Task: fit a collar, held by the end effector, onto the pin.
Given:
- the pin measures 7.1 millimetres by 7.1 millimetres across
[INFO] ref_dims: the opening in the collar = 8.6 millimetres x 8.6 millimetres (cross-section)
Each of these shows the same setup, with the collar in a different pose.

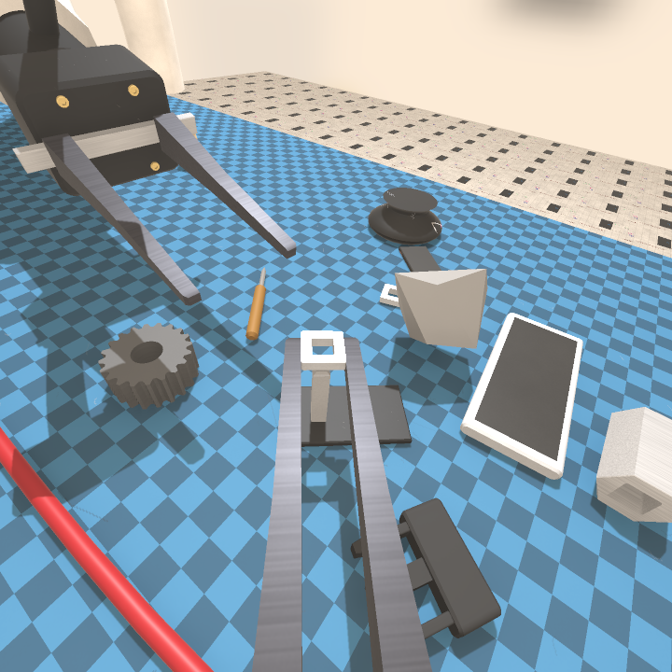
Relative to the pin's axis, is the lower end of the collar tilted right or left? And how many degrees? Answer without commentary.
left, 0.1 deg
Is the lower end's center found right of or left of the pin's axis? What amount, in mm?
0.0 mm
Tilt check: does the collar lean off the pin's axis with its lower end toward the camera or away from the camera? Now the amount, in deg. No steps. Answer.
0.0 deg
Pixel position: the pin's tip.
[321, 367]

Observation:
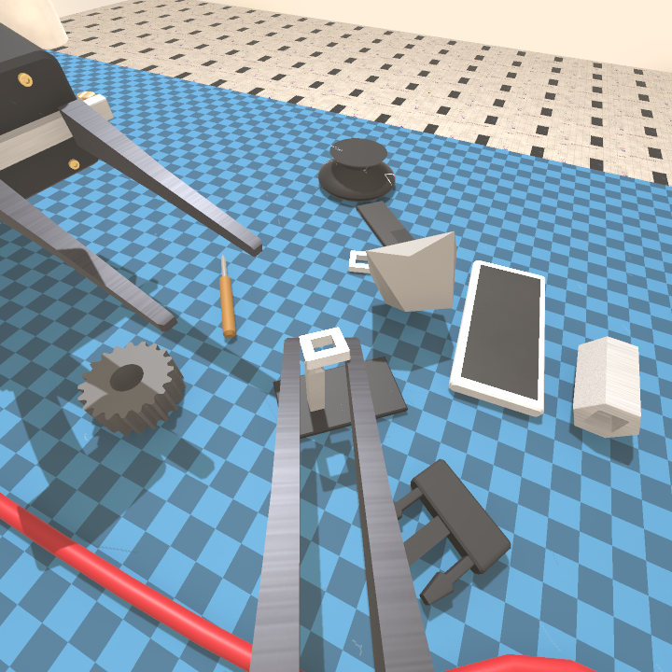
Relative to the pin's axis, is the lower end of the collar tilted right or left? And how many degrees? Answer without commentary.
right, 7.0 deg
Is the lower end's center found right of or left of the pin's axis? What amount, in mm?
right, 4.3 mm
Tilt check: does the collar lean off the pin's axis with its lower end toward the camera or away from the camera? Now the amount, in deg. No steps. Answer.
toward, 17.3 deg
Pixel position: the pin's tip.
[314, 364]

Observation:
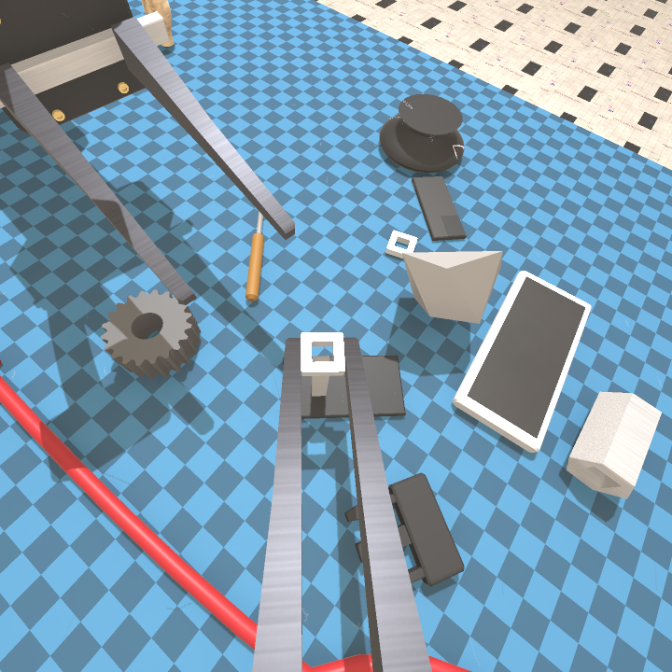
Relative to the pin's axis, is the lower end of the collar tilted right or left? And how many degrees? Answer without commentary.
0.0 deg
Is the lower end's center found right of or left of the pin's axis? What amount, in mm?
0.0 mm
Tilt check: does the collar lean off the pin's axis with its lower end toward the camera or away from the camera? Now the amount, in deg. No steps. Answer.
0.0 deg
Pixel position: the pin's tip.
[321, 362]

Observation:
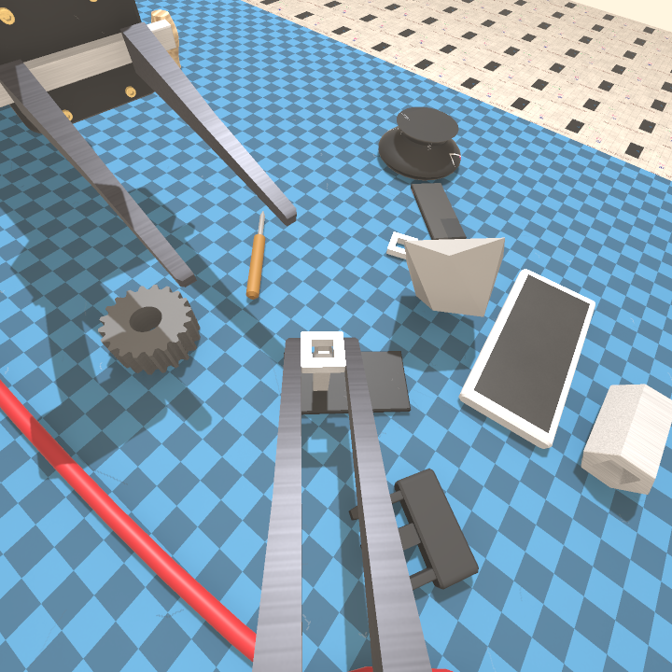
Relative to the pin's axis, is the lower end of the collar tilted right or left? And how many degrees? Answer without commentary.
right, 0.8 deg
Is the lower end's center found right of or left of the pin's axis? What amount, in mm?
left, 0.3 mm
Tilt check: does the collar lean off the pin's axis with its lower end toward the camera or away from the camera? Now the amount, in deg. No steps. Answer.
toward, 6.5 deg
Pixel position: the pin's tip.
[323, 348]

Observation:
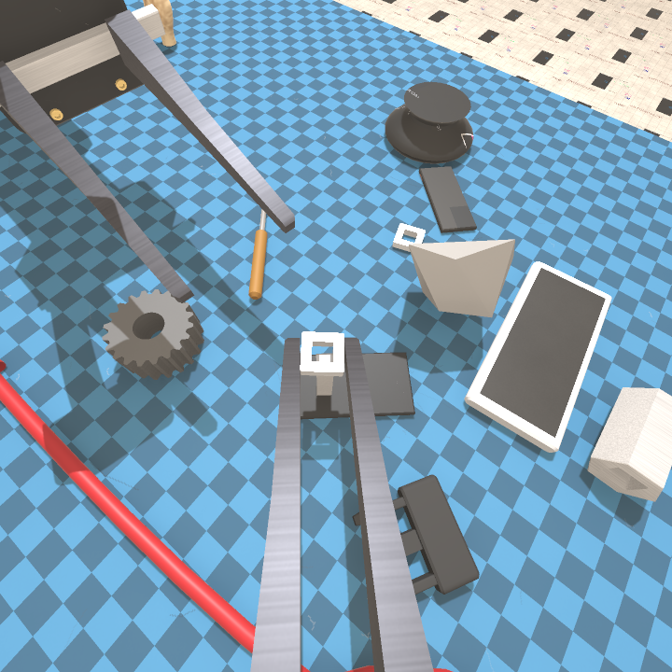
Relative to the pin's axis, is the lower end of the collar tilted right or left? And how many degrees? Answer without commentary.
left, 2.2 deg
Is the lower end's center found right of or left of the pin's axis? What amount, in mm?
left, 1.2 mm
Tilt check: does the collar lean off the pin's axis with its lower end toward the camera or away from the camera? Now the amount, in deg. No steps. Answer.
toward, 0.1 deg
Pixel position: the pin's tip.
[325, 360]

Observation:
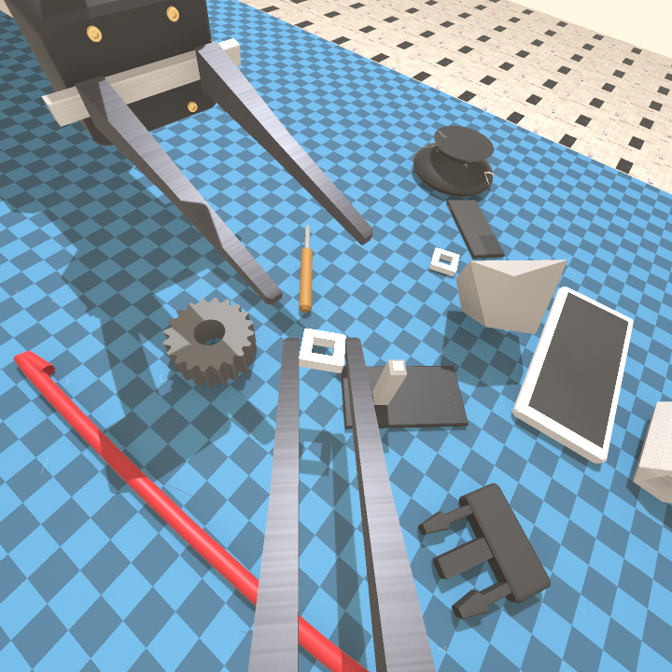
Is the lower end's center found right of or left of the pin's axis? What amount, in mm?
left, 30.9 mm
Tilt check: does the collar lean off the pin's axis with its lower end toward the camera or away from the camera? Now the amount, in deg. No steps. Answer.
toward, 13.9 deg
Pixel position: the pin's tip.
[398, 365]

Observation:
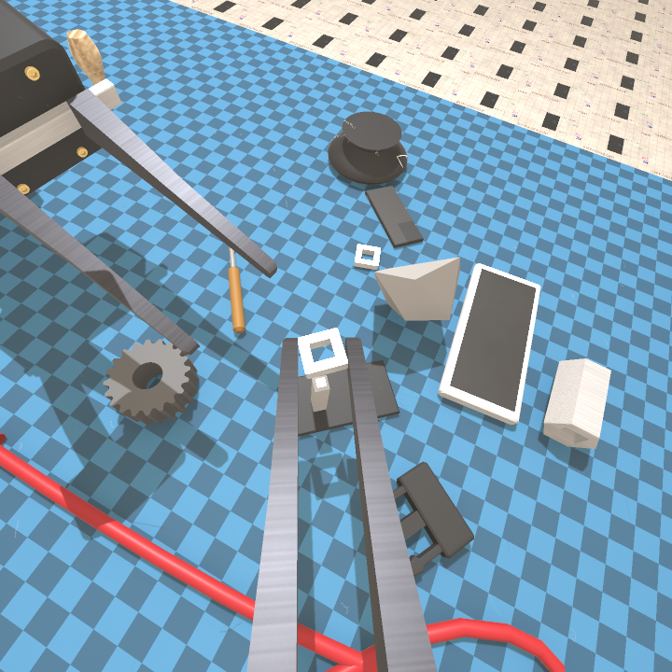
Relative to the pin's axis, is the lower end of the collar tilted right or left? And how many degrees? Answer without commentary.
right, 9.2 deg
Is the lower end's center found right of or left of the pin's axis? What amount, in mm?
left, 0.3 mm
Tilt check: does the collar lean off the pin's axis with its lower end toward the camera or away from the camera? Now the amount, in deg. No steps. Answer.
toward, 3.5 deg
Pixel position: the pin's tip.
[321, 382]

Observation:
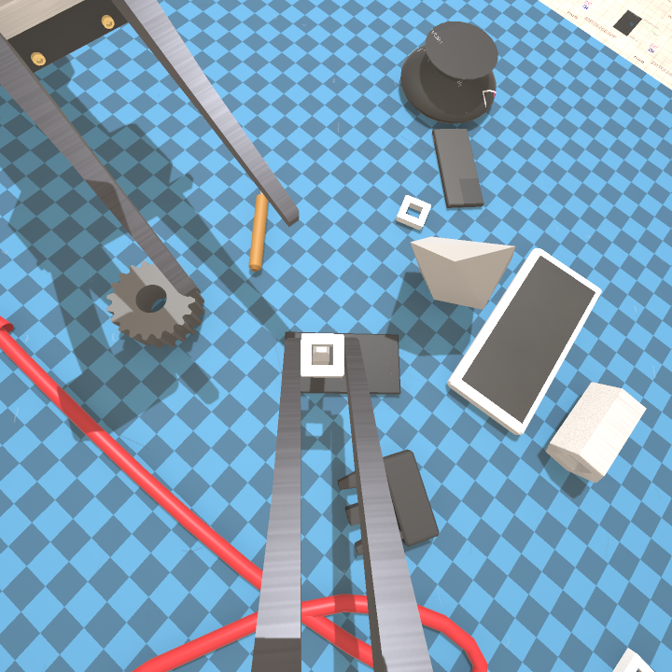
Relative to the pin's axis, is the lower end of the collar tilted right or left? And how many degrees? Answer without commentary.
right, 1.6 deg
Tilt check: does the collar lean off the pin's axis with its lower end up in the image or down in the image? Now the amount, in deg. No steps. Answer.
0.0 deg
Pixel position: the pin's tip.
[321, 352]
